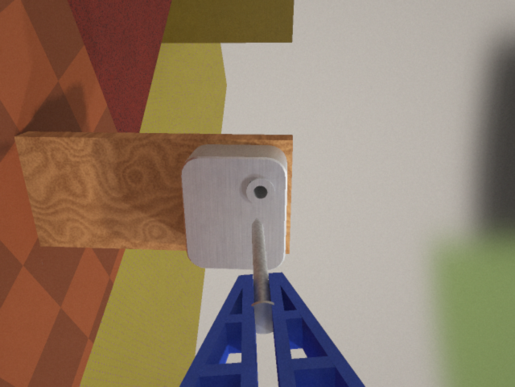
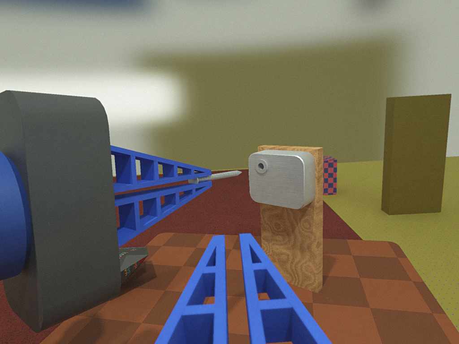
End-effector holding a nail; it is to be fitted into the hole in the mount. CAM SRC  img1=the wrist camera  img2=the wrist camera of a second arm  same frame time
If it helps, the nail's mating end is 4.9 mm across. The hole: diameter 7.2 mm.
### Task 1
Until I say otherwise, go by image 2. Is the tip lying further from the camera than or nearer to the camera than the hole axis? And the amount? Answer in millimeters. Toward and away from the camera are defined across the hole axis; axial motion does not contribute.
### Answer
Further, 0.5 mm

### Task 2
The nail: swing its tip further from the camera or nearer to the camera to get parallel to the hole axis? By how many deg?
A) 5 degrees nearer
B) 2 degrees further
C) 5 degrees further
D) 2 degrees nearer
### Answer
D

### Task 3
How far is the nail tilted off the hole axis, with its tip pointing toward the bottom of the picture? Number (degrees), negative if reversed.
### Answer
5

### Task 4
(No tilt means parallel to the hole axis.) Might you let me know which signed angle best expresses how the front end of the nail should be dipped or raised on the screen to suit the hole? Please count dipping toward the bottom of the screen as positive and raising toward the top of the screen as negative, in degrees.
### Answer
-5°
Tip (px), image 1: (256, 218)
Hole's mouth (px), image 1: (260, 192)
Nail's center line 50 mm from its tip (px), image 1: (261, 286)
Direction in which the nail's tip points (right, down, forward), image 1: [-0.03, -0.37, 0.93]
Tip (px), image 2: (241, 172)
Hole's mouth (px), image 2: (260, 166)
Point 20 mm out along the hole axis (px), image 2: (249, 170)
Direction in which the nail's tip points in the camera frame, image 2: [0.63, -0.10, 0.77]
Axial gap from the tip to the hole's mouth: 32.9 mm
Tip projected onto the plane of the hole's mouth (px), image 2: (260, 166)
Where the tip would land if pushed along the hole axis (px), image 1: (261, 191)
